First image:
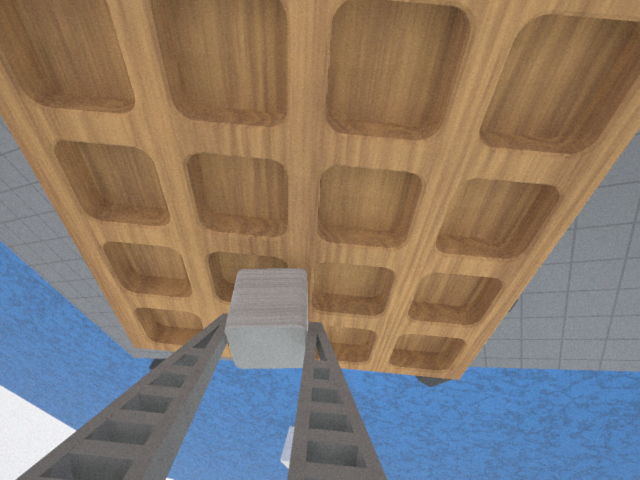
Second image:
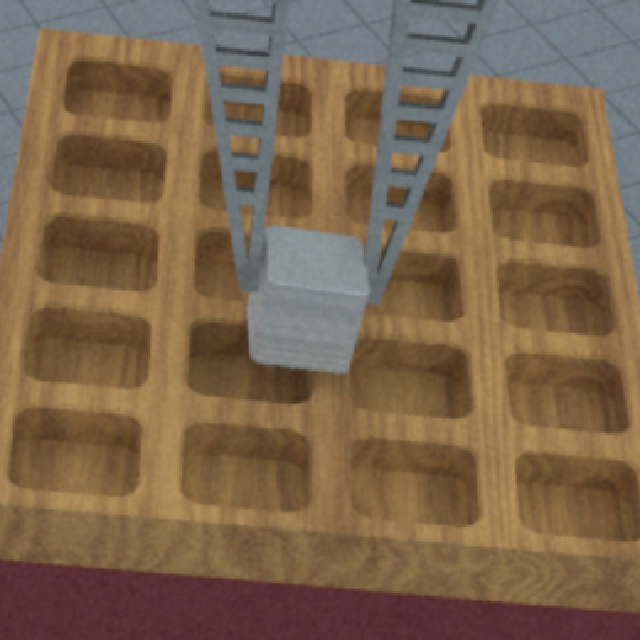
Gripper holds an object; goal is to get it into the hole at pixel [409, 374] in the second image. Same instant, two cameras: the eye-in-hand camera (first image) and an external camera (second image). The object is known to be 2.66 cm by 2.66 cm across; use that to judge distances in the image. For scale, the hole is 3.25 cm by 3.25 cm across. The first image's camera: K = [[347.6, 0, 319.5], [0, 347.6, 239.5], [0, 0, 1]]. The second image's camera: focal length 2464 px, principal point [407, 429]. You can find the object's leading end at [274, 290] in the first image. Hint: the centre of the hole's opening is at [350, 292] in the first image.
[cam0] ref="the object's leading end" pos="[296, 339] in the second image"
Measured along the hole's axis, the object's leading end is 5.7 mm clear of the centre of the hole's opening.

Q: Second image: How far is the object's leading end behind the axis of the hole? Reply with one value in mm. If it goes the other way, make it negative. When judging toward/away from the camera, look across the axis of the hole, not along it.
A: +0.1
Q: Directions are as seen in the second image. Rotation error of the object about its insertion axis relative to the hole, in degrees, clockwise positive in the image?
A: -4
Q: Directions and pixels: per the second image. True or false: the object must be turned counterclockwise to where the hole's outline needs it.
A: False
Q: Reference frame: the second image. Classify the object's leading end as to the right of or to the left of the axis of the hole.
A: left
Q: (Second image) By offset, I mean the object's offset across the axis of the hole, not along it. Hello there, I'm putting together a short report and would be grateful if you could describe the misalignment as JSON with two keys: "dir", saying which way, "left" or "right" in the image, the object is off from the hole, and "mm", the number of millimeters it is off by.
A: {"dir": "left", "mm": 31.4}
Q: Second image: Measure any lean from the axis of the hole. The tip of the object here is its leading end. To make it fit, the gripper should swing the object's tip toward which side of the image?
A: Right
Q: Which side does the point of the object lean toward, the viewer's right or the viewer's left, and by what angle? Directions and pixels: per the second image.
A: The viewer's left, 5°
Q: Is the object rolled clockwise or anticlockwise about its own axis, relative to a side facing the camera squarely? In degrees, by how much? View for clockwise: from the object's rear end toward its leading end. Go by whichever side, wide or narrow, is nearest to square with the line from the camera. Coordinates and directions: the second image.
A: 12° anticlockwise
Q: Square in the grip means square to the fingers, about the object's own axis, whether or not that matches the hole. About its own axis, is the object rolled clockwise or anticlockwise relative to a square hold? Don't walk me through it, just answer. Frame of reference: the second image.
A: anticlockwise
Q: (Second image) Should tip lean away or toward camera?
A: away
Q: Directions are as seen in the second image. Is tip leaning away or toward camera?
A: toward
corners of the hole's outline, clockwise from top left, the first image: [314, 262], [397, 270], [382, 318], [310, 311]
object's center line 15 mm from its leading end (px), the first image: [271, 322]
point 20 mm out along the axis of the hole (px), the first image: [350, 334]
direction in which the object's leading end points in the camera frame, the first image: [-0.01, -0.66, 0.75]
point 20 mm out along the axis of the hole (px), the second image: [420, 315]
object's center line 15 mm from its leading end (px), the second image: [308, 294]
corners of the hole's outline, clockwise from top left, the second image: [349, 332], [466, 344], [472, 418], [350, 407]
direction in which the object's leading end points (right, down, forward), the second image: [-0.22, 0.77, 0.59]
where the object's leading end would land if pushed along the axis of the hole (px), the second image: [294, 356]
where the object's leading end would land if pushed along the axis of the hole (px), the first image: [277, 280]
